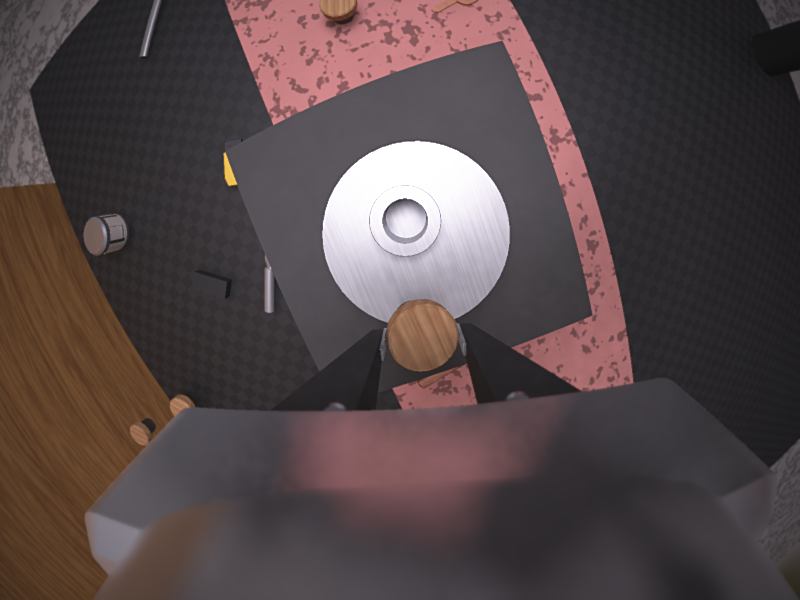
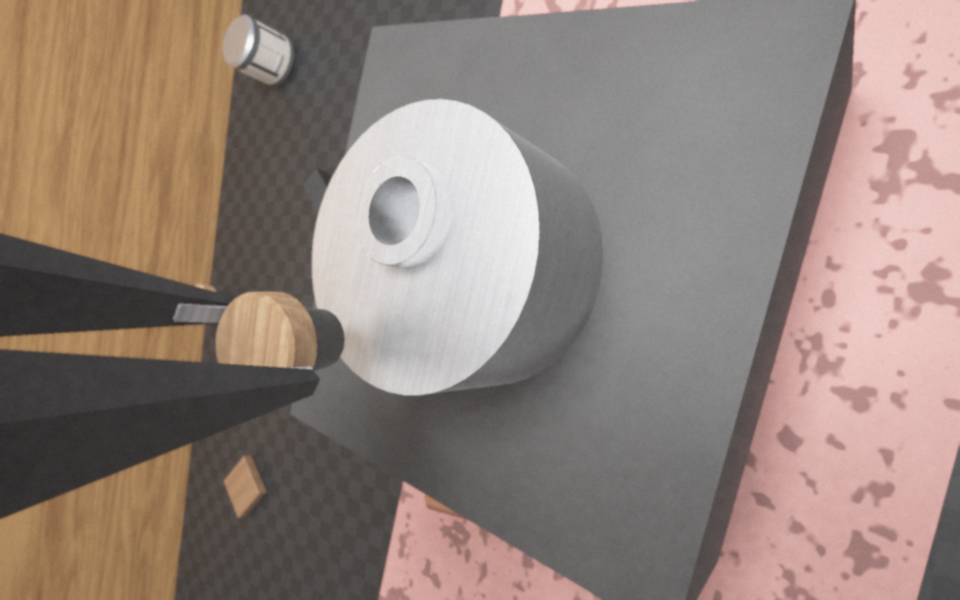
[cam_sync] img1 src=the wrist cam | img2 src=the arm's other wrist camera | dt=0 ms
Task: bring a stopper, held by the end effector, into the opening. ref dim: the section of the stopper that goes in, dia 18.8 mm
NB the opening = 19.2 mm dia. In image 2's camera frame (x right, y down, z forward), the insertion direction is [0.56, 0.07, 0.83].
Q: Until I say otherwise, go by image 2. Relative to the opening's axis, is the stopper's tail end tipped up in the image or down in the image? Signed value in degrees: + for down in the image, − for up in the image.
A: 4
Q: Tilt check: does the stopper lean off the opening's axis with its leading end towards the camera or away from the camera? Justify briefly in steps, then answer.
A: If it were straight, the stopper would be seen about 51° from end-on
It's seen about 42° from end-on
Its tail end leans 51 - 42 = 9° towards the camera, so its leading end points away from the camera
Final answer: away
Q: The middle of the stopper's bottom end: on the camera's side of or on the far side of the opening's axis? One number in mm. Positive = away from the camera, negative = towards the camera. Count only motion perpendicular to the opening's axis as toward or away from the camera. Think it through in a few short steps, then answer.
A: Leading end at [321, 338], opening at [393, 210]
Gap along the axis ≈ 5.2 mm
Pushed straight in, it lands at [336, 338]
Its miss has a component of 38.9 px away from the camera
Scale that way ≈ 2.48 px/mm
Offset = 38.9 / 2.48 = 15.7 mm
Final answer: 15.7
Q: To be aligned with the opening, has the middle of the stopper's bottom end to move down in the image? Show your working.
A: Leading end at [321, 338], opening at [393, 210]
Gap along the axis ≈ 5.2 mm
Pushed straight in, it lands at [336, 338]
Its miss has a component of 134.2 px down in the image
Scale that way ≈ 3.55 px/mm
Offset = 134.2 / 3.55 = 37.8 mm
Final answer: no
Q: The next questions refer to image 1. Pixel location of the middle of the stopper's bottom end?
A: [412, 319]
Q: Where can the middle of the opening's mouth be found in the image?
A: [405, 221]
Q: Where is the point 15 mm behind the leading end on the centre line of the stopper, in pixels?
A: [419, 331]
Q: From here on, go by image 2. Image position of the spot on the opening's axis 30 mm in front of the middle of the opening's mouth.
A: [300, 183]
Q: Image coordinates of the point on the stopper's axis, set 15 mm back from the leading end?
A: [280, 343]
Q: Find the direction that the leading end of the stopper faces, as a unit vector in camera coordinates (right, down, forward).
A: [0.43, -0.02, 0.90]
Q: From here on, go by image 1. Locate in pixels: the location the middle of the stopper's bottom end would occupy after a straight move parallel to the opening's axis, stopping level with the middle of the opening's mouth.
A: [412, 315]
